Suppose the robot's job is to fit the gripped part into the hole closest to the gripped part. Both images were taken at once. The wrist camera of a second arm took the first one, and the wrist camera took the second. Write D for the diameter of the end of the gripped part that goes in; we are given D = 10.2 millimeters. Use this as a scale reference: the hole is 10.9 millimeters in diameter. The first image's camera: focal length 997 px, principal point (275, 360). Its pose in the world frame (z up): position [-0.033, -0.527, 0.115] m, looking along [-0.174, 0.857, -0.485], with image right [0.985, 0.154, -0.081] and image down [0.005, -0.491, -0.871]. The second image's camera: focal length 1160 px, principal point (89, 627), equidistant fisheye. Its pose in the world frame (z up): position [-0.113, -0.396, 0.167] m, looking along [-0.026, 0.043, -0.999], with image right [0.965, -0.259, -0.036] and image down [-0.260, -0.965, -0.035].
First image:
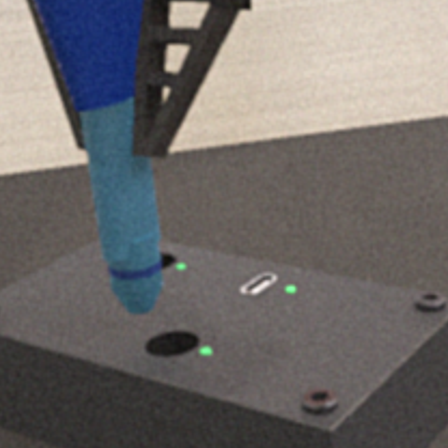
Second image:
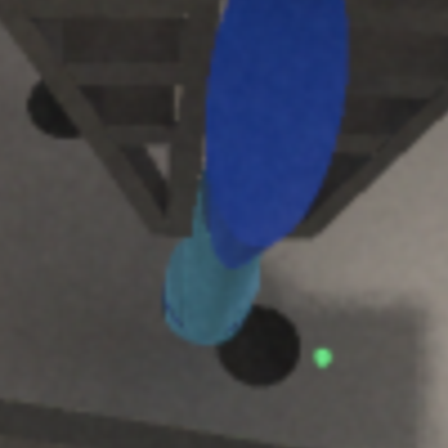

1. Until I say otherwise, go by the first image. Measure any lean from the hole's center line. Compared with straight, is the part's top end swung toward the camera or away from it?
The top end is swung toward the camera.
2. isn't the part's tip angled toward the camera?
no
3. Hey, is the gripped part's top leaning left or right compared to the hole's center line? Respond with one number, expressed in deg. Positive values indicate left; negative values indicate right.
-1
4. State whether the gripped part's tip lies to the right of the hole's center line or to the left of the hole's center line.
Left
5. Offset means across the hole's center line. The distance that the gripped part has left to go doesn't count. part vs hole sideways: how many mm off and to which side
5.1 mm, left
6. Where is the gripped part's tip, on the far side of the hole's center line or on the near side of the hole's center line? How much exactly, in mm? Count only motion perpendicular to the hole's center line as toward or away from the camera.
Far side, 6.1 mm
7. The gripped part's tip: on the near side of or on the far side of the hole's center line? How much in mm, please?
Far side, 6.1 mm
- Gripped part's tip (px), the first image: (140, 308)
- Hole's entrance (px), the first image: (172, 343)
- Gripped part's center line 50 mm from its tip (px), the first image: (105, 51)
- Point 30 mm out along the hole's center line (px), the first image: (150, 198)
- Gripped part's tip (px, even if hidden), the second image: (200, 315)
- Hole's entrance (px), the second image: (258, 345)
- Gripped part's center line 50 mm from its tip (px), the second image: (257, 142)
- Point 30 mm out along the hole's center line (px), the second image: (289, 266)
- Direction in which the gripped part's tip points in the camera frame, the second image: [0.00, 0.02, 1.00]
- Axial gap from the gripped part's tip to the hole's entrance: 5.7 mm
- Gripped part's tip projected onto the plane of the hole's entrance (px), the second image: (198, 328)
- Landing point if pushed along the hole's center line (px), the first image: (144, 333)
